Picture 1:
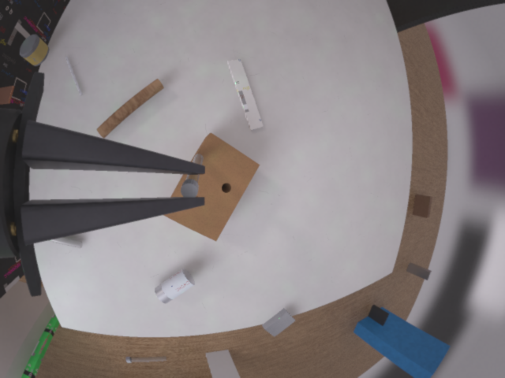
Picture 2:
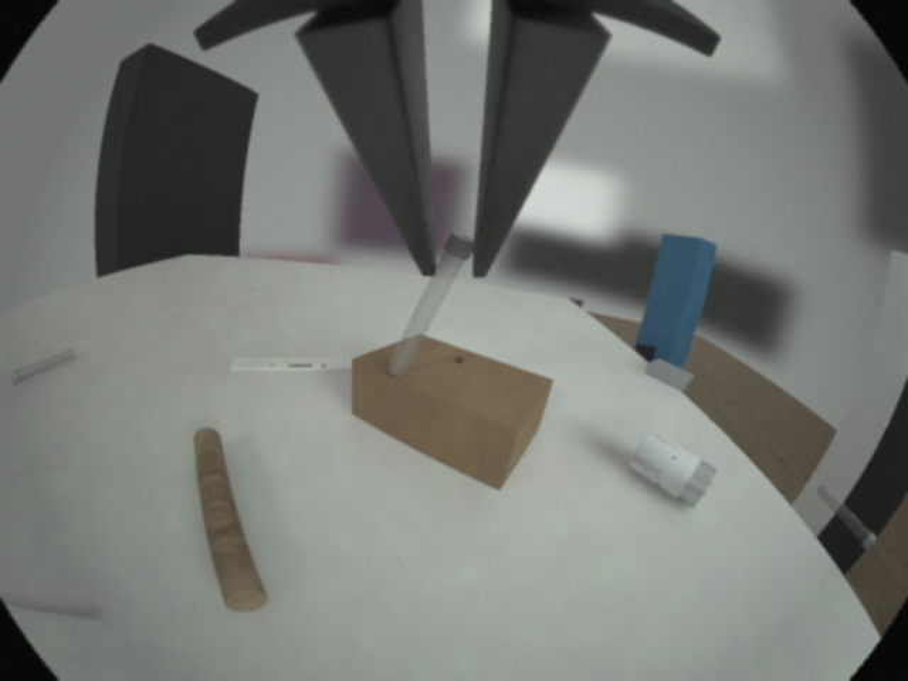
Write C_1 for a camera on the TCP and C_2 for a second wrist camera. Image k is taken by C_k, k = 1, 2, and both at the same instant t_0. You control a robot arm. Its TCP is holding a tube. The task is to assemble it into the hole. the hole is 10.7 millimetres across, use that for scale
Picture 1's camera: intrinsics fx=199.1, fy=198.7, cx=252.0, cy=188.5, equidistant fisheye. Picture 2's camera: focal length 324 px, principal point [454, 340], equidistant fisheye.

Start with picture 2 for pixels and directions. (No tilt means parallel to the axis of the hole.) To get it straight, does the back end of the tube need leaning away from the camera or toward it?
Away from the camera
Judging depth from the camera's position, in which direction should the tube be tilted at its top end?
Away from the camera's position
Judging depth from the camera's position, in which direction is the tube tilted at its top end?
Toward the camera's position
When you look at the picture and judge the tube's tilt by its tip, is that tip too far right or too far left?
The tip is too far left.
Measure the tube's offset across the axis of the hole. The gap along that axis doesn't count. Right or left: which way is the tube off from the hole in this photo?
It's off to the left.
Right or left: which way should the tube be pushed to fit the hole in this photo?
It should be pushed to the right.
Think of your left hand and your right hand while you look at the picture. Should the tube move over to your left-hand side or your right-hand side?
It should move over to the right-hand side.
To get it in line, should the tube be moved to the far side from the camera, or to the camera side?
To the far side from the camera, 29.3 mm.
